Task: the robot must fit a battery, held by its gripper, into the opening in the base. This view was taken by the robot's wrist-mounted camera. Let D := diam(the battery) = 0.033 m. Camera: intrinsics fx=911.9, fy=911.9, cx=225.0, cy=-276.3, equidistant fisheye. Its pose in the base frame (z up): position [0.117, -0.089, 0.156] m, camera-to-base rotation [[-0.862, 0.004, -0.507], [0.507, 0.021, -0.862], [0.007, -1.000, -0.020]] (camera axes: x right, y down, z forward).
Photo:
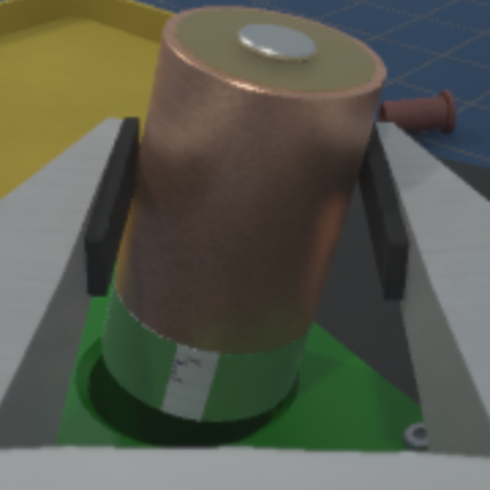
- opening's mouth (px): [187, 375]
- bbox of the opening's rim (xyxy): [87, 318, 287, 441]
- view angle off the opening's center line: 48°
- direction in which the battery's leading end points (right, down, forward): [-0.19, 0.98, 0.03]
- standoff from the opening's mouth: 4.7 mm
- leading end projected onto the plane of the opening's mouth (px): [198, 376]

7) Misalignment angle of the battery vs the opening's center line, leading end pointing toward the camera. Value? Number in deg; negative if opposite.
-1

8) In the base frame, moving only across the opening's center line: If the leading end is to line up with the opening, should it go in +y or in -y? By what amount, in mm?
-y, 1.2 mm

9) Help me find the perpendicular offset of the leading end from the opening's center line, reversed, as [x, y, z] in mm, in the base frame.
[1.6, -1.2, 0.0]

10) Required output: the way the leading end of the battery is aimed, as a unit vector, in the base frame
[0.16, -0.10, -0.98]

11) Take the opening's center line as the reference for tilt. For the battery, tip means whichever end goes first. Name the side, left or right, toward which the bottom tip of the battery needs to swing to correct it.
right
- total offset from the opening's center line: 2.0 mm
